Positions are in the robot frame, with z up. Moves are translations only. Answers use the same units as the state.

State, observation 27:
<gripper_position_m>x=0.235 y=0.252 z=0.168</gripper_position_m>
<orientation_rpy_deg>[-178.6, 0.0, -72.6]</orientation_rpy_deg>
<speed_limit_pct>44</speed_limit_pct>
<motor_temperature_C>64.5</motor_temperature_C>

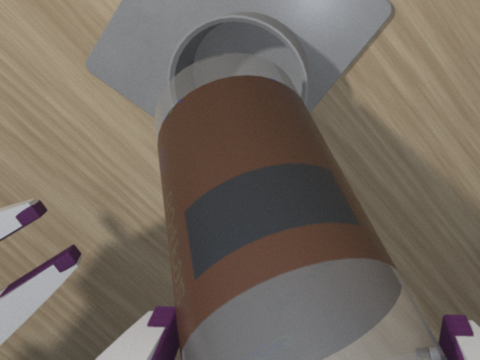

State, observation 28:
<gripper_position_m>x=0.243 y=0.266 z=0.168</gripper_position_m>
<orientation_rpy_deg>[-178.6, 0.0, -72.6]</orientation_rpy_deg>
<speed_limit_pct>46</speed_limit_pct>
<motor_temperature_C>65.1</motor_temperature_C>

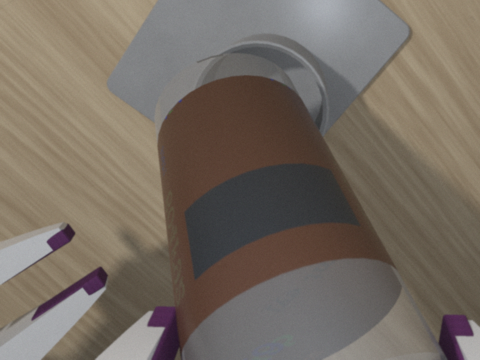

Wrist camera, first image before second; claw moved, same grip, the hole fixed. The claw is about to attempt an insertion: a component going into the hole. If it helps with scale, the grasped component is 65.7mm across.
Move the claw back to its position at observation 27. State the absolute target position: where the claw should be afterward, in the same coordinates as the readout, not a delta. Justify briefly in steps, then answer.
Now at x=0.243 y=0.266 z=0.168
Move by x=-0.008 y=-0.014 z=0.000
x: 0.243 - 0.008 = 0.235
y: 0.266 - 0.014 = 0.252
z: 0.168 + 0.000 = 0.168
Answer: x=0.235 y=0.252 z=0.168
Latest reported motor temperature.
65.1 C
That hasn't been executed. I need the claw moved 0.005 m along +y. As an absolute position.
x=0.243 y=0.271 z=0.168
